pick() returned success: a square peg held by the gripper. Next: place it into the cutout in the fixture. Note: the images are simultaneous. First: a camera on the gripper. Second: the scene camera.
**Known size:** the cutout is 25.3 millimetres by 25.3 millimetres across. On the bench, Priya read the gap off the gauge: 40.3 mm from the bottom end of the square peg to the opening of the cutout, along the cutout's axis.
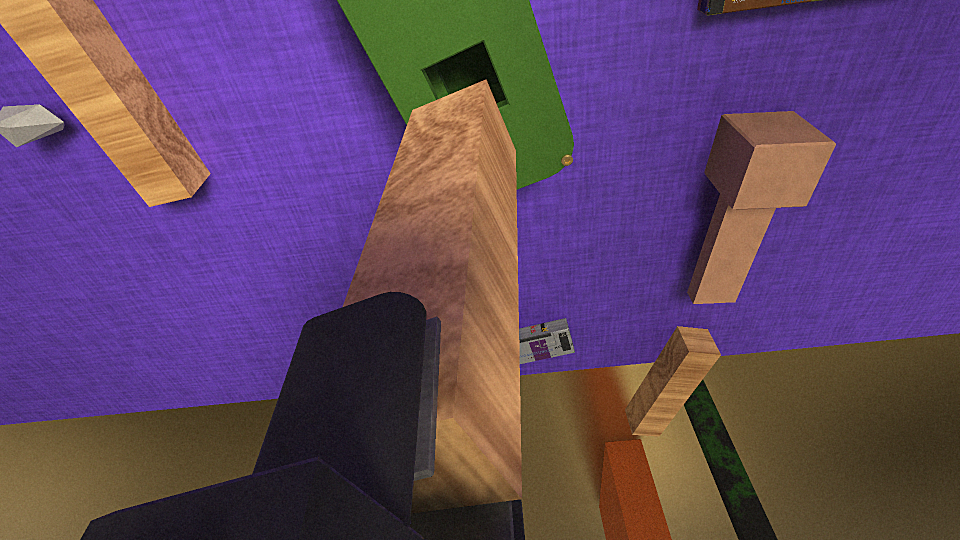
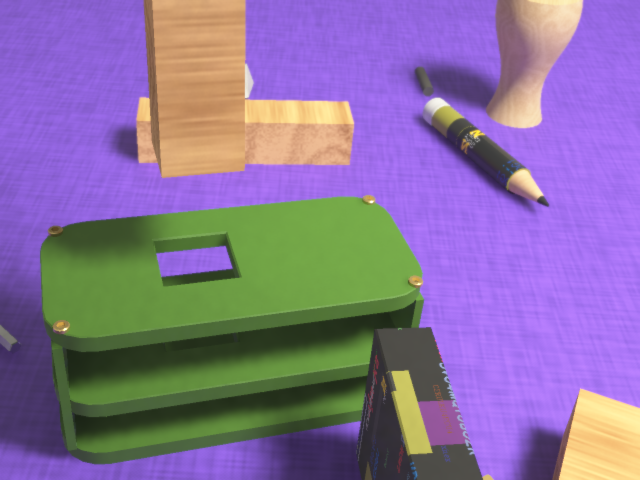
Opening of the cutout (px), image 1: [465, 88]
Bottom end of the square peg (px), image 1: [465, 130]
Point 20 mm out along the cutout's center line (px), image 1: [466, 108]
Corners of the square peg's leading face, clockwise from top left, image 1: [412, 110], [486, 79], [515, 150], [447, 175]
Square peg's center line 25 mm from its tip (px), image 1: [459, 171]
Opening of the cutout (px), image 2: [195, 257]
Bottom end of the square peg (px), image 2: [197, 155]
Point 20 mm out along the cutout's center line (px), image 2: [195, 209]
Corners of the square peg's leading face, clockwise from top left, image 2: [151, 141], [228, 135], [244, 170], [161, 178]
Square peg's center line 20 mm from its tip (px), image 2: [195, 96]
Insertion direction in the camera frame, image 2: [-0.07, 0.80, 0.59]
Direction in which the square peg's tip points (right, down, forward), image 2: [-0.05, 0.85, 0.53]
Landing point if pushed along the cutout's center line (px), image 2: [198, 257]
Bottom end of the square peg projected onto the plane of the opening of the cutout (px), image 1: [465, 86]
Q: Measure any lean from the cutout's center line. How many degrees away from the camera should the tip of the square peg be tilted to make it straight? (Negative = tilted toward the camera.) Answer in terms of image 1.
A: 1.9°
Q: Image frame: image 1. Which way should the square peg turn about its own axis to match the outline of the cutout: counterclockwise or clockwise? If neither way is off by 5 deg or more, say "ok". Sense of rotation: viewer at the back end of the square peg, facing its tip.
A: ok
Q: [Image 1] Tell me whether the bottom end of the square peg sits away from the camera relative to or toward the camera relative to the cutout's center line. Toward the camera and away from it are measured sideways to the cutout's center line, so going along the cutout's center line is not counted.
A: Toward
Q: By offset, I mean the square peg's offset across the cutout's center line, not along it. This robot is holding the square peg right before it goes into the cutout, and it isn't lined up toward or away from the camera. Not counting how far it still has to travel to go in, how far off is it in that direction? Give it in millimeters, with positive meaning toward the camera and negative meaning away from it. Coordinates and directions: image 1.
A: +0.8 mm
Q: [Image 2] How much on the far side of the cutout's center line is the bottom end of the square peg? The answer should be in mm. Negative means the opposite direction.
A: 0.1
